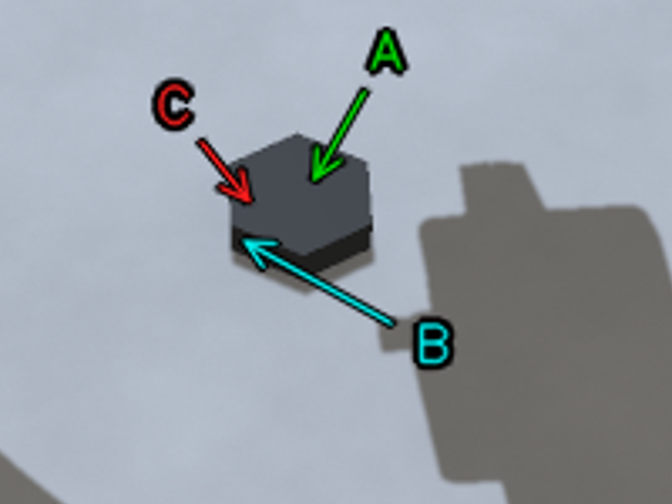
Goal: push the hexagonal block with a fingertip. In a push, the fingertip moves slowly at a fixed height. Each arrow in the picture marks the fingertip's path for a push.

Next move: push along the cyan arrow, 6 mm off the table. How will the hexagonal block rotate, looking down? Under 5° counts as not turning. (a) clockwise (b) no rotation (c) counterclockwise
a
